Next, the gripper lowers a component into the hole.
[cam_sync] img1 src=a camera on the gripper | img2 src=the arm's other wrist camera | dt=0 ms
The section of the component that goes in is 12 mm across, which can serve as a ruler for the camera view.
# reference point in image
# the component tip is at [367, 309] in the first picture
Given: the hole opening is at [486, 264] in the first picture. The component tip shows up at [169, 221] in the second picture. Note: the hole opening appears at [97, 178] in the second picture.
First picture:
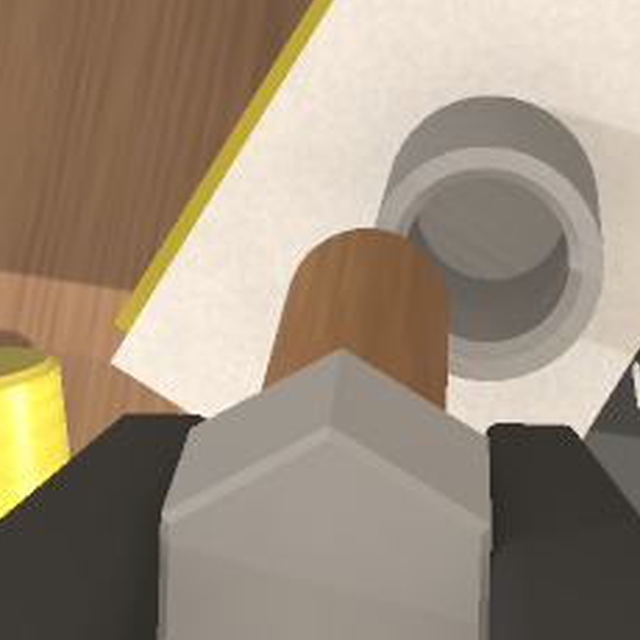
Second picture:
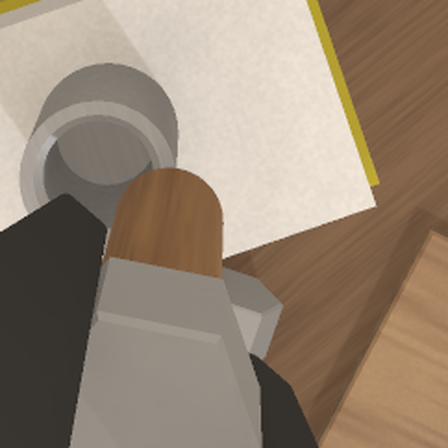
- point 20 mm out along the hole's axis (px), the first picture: [477, 361]
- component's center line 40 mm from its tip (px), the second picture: [142, 397]
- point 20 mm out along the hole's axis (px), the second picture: [81, 248]
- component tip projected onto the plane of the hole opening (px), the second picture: [169, 209]
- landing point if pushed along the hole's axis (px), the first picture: [371, 293]

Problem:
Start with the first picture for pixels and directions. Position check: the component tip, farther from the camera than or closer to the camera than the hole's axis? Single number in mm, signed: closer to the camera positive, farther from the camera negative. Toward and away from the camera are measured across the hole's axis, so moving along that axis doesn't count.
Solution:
-3.8

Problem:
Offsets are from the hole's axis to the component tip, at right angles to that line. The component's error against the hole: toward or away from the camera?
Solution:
Away

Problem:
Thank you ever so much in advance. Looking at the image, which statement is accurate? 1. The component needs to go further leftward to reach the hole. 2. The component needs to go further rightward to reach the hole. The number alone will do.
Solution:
2
